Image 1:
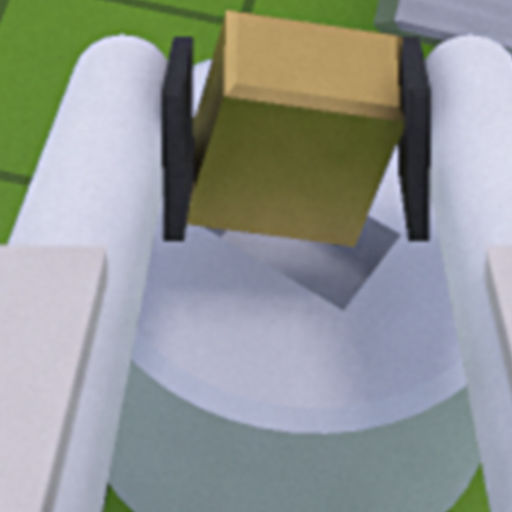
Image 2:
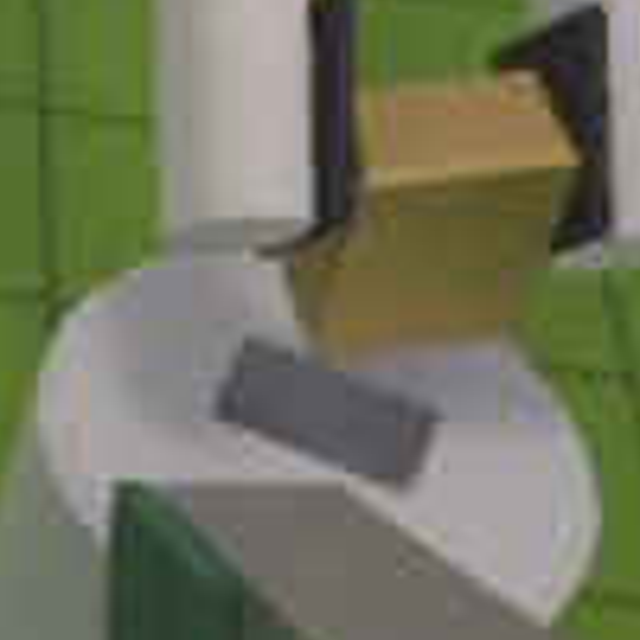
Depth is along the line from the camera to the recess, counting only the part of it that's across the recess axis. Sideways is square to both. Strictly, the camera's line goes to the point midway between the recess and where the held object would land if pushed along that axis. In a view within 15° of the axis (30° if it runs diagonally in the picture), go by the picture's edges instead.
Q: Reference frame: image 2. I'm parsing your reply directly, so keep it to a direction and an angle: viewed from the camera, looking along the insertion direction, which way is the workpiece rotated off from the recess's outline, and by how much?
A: counterclockwise 33°
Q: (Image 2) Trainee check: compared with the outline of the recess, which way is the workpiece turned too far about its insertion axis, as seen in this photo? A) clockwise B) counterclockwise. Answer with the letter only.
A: B
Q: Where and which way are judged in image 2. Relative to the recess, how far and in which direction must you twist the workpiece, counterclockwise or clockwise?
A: Twist it 33° clockwise.
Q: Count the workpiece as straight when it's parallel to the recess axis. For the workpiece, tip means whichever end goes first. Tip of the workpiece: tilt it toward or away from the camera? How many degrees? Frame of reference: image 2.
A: Toward, 6°
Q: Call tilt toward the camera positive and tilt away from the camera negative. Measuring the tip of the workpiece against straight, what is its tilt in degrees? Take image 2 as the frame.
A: -6°
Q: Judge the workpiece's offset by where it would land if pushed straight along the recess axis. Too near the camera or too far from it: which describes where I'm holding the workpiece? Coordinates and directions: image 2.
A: Too far from it.
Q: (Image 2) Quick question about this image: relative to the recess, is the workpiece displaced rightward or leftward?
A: It's displaced rightward.
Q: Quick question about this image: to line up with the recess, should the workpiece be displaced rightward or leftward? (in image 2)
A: It should be displaced leftward.
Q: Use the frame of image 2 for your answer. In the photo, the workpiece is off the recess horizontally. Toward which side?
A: The right side
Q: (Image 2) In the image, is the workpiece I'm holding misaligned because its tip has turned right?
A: Yes
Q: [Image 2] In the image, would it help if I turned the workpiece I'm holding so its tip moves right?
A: No
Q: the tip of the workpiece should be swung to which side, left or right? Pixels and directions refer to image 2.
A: left
